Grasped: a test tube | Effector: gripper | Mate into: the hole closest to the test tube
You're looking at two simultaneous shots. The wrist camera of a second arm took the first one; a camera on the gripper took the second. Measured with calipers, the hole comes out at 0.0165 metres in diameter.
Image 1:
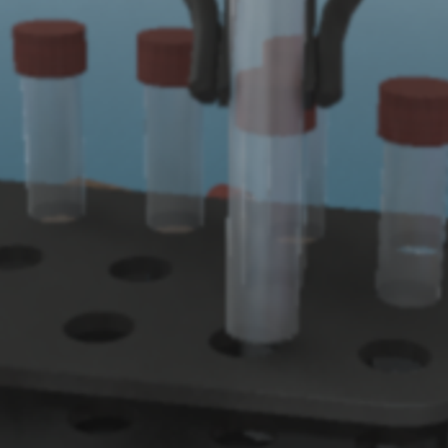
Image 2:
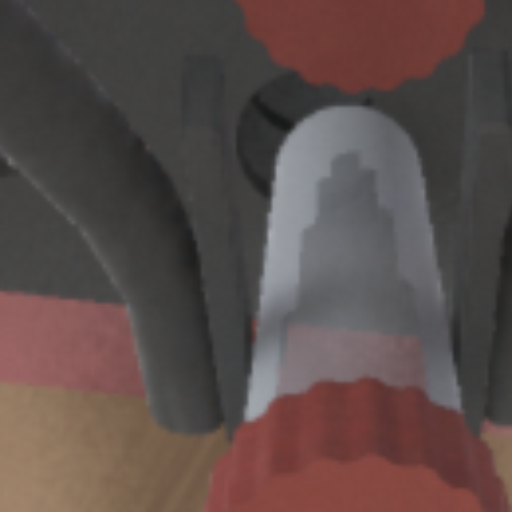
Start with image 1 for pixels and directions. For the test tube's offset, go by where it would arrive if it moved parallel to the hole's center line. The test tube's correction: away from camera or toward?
Away from the camera.
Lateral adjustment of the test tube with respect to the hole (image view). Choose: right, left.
Left
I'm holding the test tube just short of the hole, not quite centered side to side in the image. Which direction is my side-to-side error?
Rightward.
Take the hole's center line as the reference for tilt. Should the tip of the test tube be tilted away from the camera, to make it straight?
Yes
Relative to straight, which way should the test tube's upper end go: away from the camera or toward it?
Its upper end should go toward the camera.
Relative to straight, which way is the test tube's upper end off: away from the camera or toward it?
Its upper end is off away from the camera.
